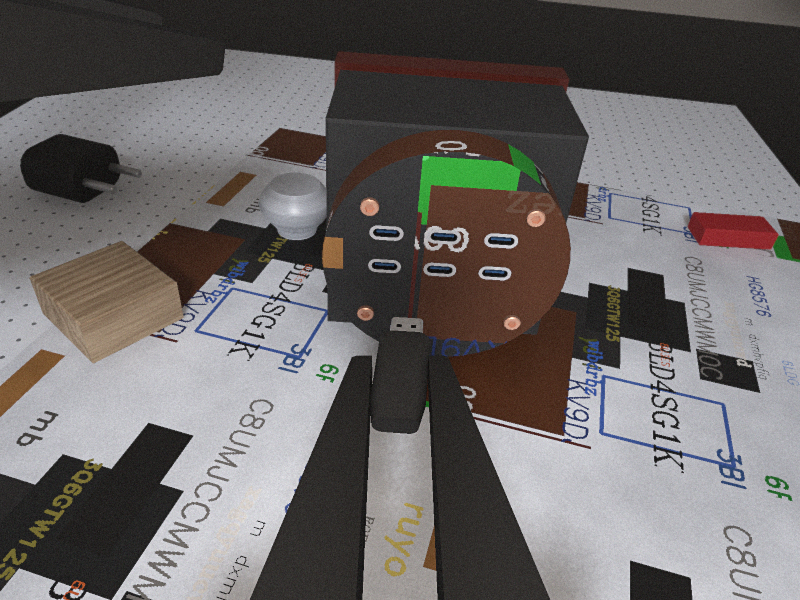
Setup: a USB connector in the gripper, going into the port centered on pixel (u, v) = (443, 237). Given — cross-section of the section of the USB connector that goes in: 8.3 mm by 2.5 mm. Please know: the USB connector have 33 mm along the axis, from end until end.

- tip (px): (407, 320)

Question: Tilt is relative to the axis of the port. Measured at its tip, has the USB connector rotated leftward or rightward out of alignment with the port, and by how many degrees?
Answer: Rightward, 4°

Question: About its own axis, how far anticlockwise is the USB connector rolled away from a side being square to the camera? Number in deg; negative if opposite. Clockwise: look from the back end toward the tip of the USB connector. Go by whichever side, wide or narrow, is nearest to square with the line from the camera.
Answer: 5
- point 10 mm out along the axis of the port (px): (444, 253)
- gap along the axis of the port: 52 mm

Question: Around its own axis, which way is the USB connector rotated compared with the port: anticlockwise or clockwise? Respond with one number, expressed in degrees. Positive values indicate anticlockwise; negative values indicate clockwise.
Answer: 4

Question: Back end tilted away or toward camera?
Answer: away
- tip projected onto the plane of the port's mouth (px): (409, 218)
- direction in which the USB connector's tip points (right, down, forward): [0.09, -0.67, 0.73]

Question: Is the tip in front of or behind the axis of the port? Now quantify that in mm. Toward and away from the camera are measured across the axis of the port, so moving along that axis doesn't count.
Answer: in front, 8 mm

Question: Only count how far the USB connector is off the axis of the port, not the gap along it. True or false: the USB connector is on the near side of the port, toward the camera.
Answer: True
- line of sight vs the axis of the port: 32°
